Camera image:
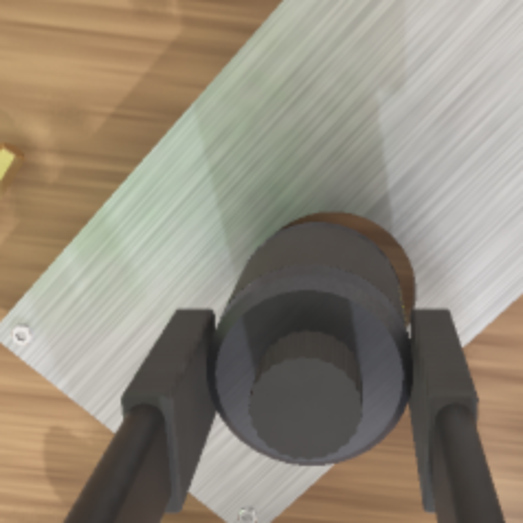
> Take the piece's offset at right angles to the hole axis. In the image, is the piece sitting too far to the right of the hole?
No

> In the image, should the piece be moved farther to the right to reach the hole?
Yes

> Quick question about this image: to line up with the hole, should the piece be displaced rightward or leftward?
It should be displaced rightward.
